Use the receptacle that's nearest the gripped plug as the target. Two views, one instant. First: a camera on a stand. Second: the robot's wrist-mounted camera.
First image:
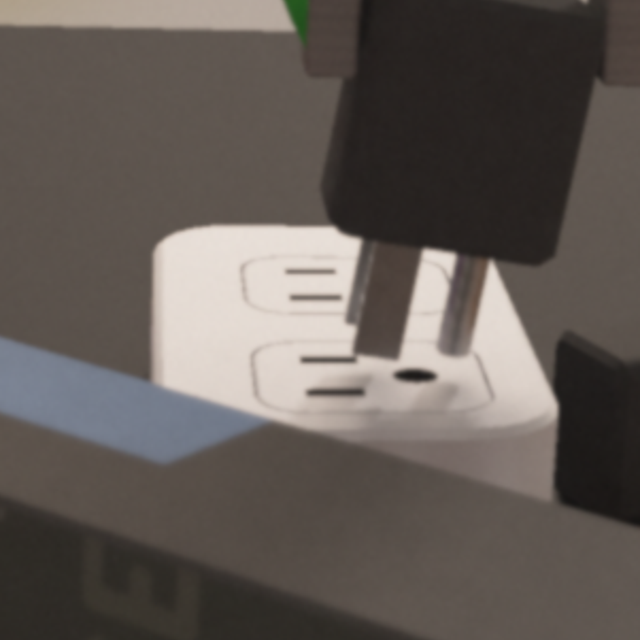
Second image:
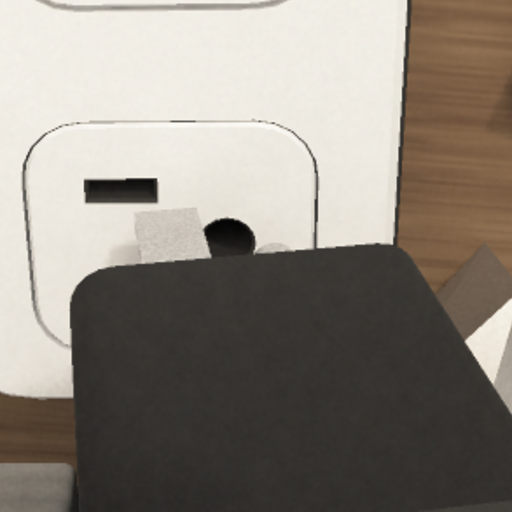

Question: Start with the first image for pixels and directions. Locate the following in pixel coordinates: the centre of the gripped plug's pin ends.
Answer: (408, 347)
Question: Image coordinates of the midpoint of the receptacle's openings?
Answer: (371, 375)
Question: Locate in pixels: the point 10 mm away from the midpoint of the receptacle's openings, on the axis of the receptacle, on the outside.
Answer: (375, 303)
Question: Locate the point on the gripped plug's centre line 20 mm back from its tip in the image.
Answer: (439, 204)
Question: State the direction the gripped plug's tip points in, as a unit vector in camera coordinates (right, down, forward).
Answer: [-0.23, 0.96, 0.13]
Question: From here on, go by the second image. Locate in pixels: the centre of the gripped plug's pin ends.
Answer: (216, 265)
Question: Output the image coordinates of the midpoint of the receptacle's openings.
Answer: (171, 243)
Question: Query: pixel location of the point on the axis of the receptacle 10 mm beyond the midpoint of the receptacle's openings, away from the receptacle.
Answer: (168, 295)
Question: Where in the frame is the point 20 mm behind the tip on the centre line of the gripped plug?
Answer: (251, 383)
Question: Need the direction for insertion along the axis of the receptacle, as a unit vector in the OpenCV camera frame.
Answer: [0.01, -0.37, 0.93]
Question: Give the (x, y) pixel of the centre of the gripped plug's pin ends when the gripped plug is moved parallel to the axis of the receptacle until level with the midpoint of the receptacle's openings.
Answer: (216, 245)
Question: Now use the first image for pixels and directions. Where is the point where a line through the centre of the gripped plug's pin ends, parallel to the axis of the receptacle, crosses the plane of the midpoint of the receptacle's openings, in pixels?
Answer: (406, 376)
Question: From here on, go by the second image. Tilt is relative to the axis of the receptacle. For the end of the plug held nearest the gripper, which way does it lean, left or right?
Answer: right
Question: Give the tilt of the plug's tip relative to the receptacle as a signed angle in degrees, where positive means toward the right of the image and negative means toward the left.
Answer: -8.6°
